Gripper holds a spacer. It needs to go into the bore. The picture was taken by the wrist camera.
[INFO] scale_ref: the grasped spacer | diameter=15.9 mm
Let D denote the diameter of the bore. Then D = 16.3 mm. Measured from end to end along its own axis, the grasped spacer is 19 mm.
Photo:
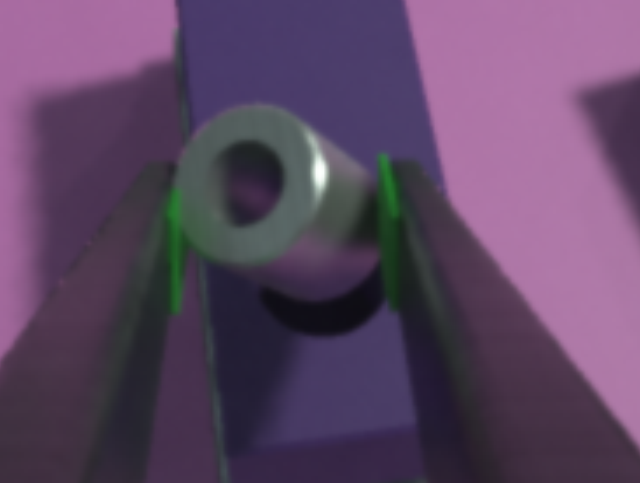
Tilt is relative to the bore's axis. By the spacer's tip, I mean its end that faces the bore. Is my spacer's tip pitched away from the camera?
Yes.
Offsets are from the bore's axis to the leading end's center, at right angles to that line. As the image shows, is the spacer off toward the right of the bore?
No
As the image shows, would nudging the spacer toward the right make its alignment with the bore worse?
No
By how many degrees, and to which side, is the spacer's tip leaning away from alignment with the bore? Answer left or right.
22.2 degrees, right
